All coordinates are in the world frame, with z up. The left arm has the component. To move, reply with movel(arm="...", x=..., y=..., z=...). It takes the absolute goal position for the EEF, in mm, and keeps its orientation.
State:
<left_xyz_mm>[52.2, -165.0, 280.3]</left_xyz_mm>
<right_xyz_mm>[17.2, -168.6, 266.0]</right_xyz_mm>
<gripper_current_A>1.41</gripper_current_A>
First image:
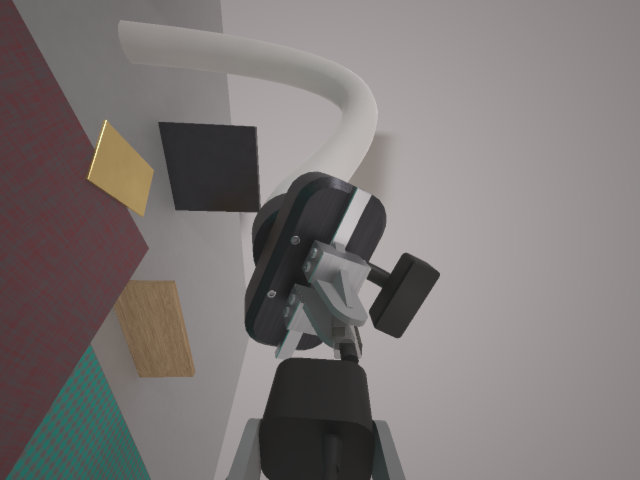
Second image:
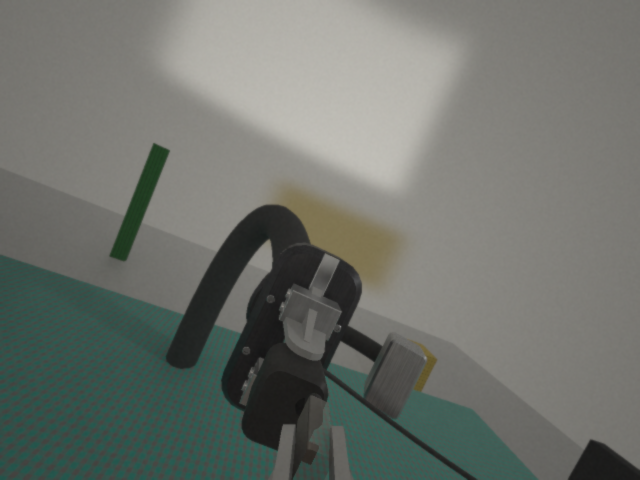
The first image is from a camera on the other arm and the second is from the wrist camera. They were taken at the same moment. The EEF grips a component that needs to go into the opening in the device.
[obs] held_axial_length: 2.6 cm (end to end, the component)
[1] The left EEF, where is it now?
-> [52.2, -165.0, 280.3]
